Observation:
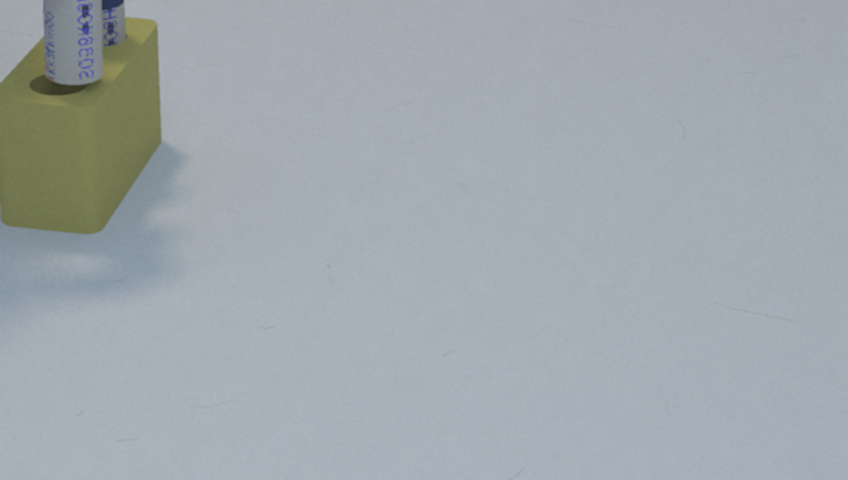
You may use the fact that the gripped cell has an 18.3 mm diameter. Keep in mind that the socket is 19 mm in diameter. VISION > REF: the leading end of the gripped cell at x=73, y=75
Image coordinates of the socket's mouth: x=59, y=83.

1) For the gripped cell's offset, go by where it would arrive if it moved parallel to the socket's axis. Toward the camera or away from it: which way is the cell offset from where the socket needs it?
Toward
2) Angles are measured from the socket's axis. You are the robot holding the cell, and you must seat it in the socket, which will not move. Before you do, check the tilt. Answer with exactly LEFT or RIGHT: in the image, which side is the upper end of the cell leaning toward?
RIGHT
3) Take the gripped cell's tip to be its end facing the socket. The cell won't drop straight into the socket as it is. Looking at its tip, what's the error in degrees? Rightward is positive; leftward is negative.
-2°
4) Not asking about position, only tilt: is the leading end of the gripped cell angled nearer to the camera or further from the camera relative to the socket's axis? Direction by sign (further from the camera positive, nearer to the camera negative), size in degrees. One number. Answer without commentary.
-1
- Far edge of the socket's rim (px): x=58, y=72
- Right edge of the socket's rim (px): x=88, y=82
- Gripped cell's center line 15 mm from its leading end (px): x=72, y=31
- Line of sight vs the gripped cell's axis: 68°
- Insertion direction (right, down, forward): [-0.04, 0.88, 0.47]
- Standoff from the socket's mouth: 4 mm
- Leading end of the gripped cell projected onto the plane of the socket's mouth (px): x=74, y=85
